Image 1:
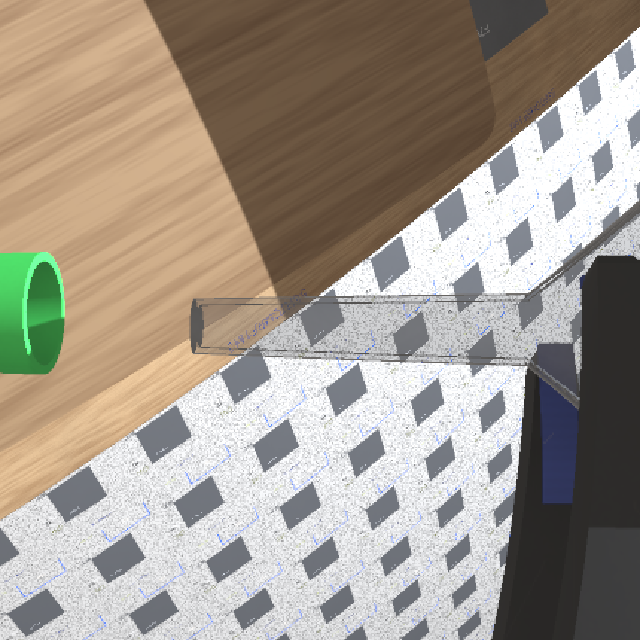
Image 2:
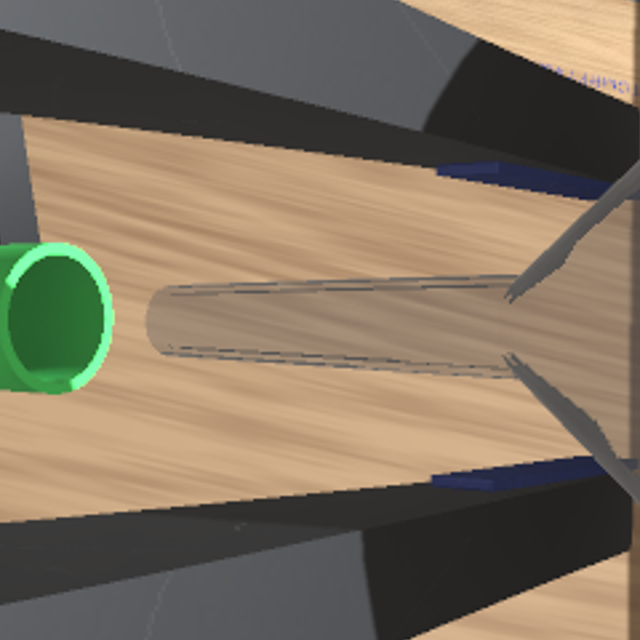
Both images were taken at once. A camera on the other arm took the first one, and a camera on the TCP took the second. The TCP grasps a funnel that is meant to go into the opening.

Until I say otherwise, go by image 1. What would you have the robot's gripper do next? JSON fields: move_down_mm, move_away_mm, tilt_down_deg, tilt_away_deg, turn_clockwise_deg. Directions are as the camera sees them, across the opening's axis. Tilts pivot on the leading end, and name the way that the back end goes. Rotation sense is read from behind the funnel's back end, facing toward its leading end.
{"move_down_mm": -1.6, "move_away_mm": 0.6, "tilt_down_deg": 0, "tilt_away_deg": 0, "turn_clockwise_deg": 0}
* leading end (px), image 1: (194,326)
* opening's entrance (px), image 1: (45,313)
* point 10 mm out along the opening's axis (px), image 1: (114,313)
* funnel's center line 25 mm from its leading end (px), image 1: (384,328)
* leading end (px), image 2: (171,320)
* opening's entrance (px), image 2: (57,318)
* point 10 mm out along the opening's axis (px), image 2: (114,319)
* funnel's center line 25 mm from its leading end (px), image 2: (354,323)
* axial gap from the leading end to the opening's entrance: 21.1 mm
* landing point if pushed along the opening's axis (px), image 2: (46,318)
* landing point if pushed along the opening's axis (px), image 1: (43,324)
